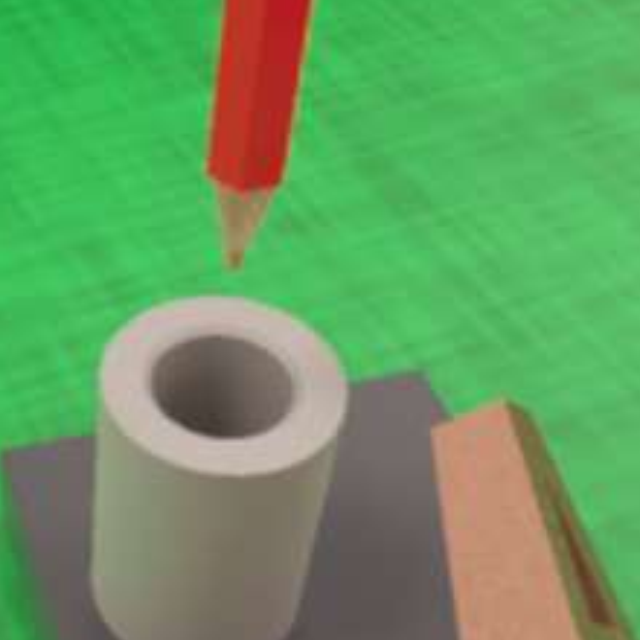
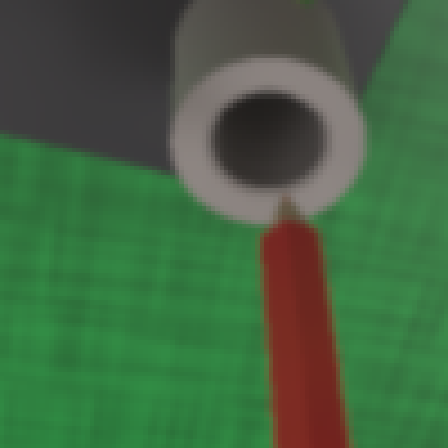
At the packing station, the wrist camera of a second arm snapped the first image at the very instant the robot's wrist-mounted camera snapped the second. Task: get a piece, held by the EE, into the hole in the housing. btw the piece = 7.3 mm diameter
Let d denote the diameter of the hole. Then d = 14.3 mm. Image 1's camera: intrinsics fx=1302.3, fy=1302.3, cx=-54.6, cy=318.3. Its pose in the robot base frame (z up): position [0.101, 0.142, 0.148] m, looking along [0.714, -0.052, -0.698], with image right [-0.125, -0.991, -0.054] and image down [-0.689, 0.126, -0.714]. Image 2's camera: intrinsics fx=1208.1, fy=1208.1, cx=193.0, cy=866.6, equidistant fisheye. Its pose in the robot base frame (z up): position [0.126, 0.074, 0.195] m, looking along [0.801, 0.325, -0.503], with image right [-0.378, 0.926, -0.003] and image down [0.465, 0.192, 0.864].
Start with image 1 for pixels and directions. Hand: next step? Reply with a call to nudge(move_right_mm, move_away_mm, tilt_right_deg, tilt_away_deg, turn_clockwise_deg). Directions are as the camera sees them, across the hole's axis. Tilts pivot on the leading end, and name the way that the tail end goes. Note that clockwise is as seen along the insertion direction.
nudge(0.4, 1.2, 0, 0, 0)
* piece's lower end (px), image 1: [233, 269]
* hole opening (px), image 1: [222, 380]
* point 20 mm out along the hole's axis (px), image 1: [243, 227]
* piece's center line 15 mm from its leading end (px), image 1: [251, 135]
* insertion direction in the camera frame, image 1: [0.05, 0.71, 0.70]
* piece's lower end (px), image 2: [285, 196]
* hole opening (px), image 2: [268, 143]
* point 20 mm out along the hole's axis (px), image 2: [276, 217]
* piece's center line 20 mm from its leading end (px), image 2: [296, 286]
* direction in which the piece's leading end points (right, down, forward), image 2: [0.00, -0.86, 0.50]
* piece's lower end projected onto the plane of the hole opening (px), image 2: [278, 139]
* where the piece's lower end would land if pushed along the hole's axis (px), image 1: [216, 388]
